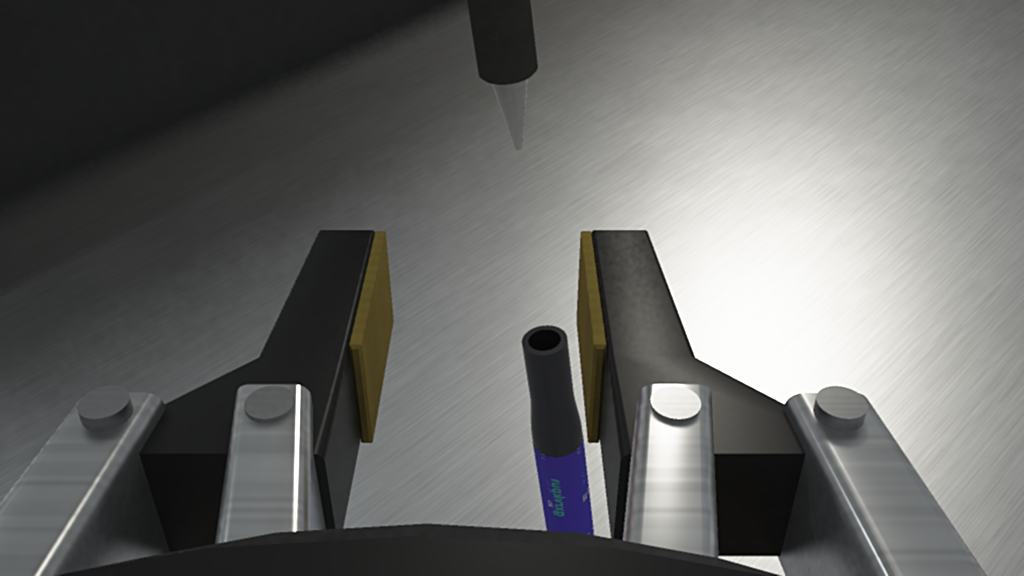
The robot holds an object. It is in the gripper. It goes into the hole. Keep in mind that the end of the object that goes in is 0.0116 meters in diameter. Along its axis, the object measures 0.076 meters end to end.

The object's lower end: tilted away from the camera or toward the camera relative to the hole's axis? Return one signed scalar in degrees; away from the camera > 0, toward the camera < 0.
0
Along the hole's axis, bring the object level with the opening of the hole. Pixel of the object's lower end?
x=544, y=340
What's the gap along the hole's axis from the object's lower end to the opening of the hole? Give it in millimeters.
79 mm
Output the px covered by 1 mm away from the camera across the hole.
1.8
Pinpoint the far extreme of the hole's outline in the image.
x=543, y=329
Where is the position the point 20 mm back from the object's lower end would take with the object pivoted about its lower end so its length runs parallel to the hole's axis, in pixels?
x=510, y=89
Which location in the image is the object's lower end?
x=518, y=148
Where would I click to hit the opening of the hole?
x=544, y=339
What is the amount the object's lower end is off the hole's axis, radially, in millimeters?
0
